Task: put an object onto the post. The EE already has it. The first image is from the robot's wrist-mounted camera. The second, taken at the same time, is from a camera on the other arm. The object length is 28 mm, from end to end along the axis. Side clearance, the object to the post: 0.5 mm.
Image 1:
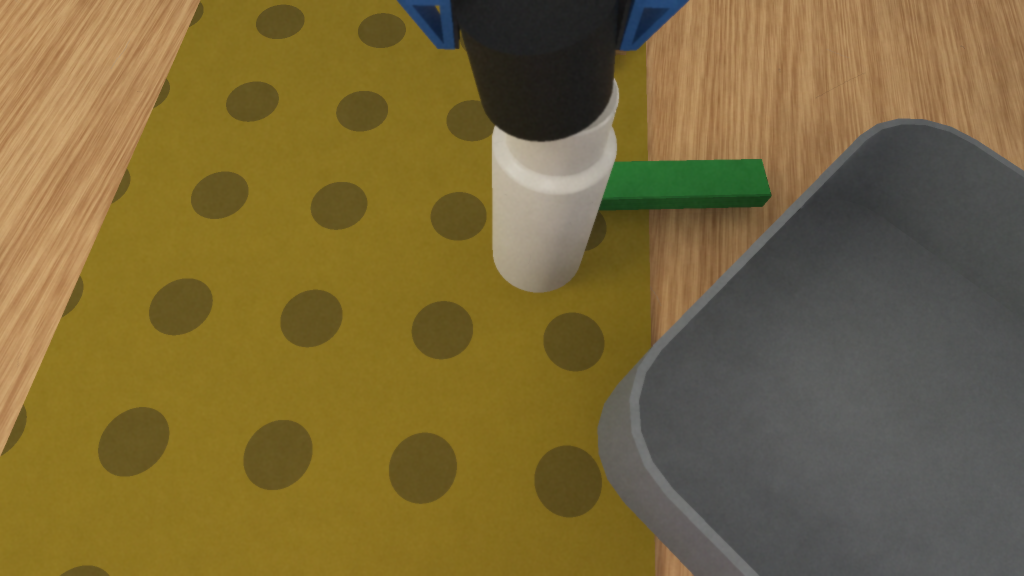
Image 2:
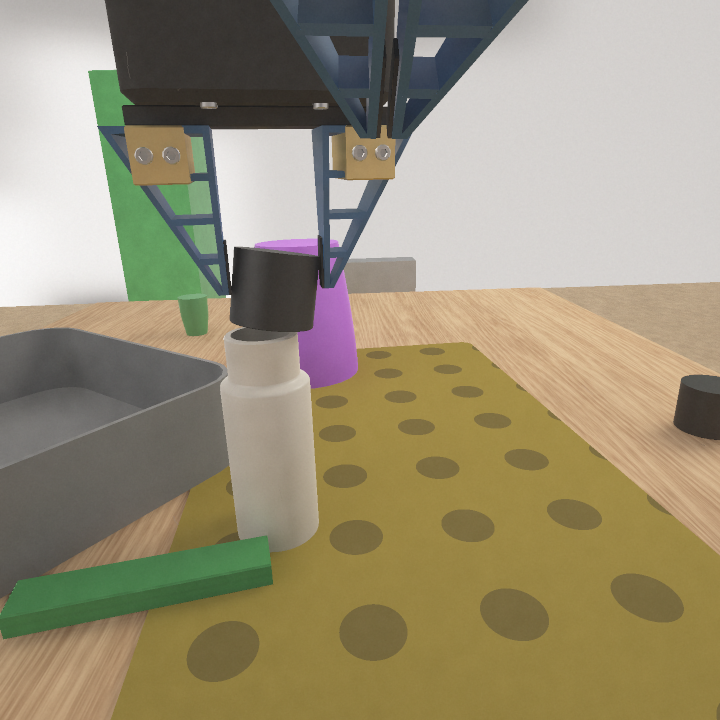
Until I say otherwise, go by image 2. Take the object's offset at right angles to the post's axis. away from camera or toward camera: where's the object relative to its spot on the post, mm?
away from camera, 1.7 mm
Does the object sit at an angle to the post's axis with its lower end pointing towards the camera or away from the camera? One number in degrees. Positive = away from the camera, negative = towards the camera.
-3.8
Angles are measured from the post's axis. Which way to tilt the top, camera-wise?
Toward the camera.
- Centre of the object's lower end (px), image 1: (545, 85)
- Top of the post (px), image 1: (562, 89)
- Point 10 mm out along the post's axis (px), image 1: (567, 57)
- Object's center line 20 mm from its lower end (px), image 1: (538, 19)
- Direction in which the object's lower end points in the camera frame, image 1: [0.13, 0.33, 0.93]
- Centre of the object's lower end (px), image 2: (271, 323)
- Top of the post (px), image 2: (260, 332)
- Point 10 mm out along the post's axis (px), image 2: (258, 307)
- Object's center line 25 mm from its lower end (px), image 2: (277, 258)
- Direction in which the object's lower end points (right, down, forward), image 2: [-0.12, 0.97, 0.22]
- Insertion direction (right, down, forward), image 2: [0.03, 0.95, 0.32]
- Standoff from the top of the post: 2.9 mm
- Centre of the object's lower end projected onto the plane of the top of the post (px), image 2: (272, 330)
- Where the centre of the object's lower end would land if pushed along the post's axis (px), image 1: (544, 94)
